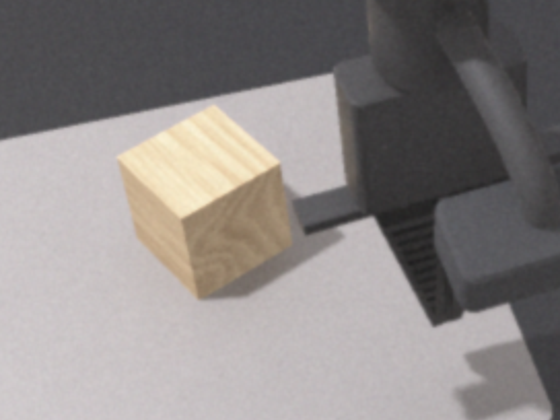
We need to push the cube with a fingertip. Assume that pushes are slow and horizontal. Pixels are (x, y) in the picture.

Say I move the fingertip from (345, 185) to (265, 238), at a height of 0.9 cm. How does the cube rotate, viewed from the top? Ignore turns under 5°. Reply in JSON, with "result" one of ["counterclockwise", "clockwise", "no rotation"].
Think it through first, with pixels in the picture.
In the picture, it goes mostly left.
The center of mass is at (206, 201). Projected to the push's height, it's at (211, 228).
The push's line passes below the center of mass.
Pushing left, below the center of mass, turns it clockwise.
Answer: {"result": "clockwise"}
